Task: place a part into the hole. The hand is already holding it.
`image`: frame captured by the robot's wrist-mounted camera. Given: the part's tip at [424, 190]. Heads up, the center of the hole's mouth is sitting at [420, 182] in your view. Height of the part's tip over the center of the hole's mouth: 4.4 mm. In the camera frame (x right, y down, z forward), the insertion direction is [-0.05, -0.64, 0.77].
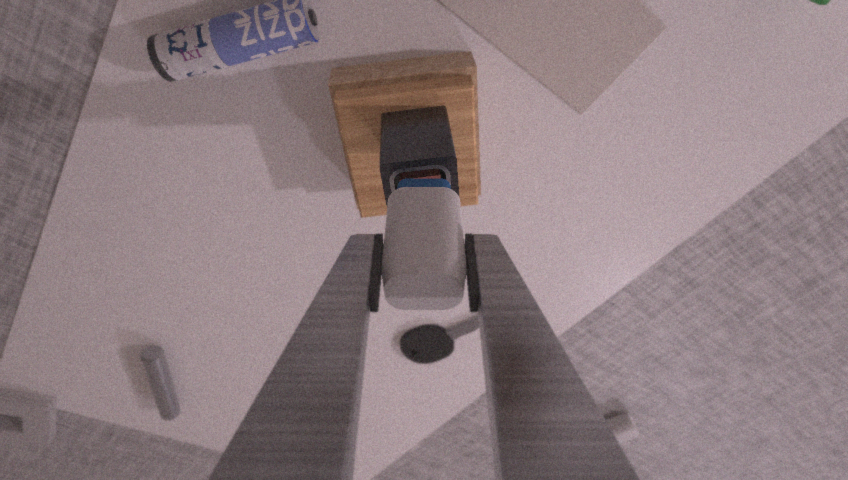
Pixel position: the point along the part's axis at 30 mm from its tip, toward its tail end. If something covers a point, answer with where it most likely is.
[424, 267]
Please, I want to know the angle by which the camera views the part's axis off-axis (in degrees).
34 degrees
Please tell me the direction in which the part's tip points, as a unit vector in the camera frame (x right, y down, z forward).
[0.00, -0.64, 0.76]
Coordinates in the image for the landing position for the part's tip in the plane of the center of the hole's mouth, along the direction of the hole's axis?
[423, 181]
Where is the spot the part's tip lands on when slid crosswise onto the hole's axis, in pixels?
[421, 191]
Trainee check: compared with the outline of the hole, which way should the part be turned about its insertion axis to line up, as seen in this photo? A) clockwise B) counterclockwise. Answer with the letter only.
B
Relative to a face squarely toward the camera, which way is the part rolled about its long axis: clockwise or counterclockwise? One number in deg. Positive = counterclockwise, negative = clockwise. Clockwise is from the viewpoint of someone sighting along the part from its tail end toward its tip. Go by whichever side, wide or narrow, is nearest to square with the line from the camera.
0
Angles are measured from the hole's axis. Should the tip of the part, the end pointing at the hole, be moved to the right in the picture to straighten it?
No
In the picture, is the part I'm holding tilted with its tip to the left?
No
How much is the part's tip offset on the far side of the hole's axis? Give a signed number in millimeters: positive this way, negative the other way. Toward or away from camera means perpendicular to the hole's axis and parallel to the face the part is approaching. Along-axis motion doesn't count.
0
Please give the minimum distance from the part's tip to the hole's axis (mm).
1 mm
